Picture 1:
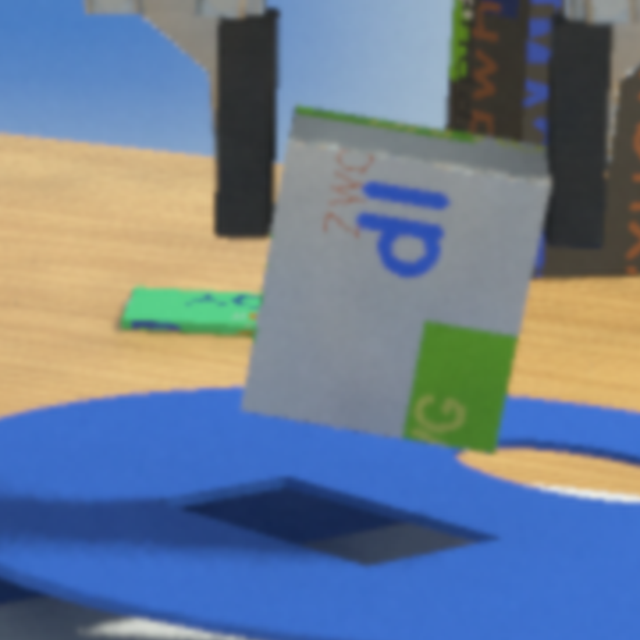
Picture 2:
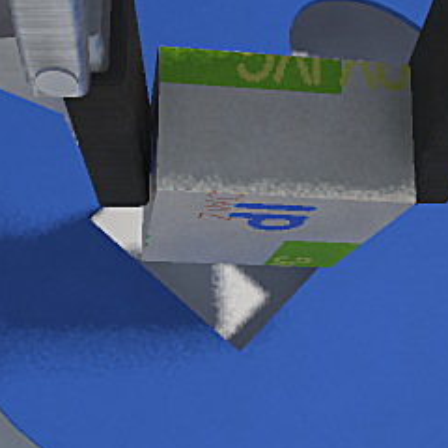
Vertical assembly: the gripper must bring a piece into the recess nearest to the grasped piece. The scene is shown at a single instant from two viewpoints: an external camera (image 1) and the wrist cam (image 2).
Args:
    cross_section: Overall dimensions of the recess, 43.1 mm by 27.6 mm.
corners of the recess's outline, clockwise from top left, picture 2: (87, 216), (177, 130), (327, 257), (239, 351)
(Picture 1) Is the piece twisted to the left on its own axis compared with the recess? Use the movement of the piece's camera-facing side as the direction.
no
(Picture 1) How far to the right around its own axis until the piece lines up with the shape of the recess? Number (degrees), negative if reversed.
-43
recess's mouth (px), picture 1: (324, 518)
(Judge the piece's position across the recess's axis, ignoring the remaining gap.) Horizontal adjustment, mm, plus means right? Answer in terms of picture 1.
-5.4 mm
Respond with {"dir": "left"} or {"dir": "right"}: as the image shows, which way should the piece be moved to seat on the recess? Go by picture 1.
{"dir": "left"}
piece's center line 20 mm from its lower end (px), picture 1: (394, 276)
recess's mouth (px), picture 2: (207, 237)
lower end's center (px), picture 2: (237, 212)
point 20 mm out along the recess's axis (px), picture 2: (208, 195)
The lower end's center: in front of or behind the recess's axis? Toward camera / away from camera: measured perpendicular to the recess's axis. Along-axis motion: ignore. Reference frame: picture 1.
in front
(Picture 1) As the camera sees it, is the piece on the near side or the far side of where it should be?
the near side
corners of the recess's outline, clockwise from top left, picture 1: (152, 500), (287, 475), (503, 538), (366, 566)
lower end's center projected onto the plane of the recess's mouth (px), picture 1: (362, 524)
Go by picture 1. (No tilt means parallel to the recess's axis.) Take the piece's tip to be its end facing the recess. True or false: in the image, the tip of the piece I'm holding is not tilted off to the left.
False
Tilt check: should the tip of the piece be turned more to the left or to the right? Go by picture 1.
right
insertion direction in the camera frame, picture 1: [-0.03, 0.98, 0.21]
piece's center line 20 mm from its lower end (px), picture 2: (259, 174)
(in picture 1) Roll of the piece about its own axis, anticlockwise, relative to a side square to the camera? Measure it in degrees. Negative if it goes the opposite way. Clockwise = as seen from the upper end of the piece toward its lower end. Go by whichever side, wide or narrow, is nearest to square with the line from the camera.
2
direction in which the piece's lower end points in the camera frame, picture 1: [-0.13, 0.93, 0.35]
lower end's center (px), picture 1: (369, 409)
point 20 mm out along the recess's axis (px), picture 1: (332, 382)
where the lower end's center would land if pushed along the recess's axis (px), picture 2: (233, 245)
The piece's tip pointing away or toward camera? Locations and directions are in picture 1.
away
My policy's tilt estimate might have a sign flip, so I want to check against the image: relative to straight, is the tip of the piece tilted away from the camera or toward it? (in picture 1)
The tip is tilted away from the camera.
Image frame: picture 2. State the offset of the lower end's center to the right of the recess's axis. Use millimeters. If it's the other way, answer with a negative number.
5.5
